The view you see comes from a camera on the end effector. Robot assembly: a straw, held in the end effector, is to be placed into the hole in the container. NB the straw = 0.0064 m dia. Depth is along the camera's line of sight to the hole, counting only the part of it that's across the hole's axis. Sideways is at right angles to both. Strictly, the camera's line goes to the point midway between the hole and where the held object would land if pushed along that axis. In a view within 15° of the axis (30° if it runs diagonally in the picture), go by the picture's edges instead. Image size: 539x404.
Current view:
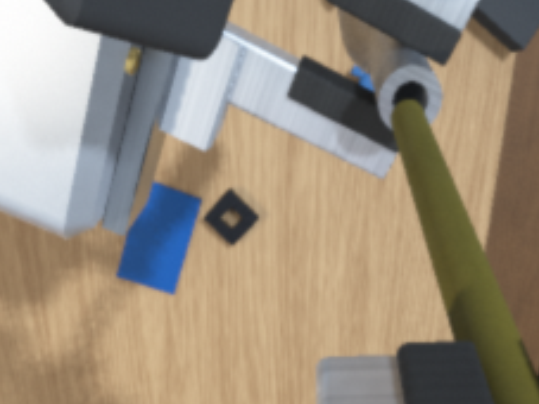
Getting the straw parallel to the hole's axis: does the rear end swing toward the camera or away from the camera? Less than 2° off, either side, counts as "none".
none
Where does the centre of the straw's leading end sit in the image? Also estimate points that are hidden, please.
[407, 117]
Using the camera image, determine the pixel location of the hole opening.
[410, 100]
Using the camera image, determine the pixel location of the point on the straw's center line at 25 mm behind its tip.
[426, 169]
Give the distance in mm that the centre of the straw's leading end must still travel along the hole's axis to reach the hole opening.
10.3 mm
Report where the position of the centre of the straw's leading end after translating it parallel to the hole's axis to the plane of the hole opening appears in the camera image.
[401, 101]
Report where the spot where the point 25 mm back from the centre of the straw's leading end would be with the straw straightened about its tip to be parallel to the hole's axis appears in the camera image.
[426, 169]
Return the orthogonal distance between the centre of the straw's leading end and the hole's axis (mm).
1.8 mm
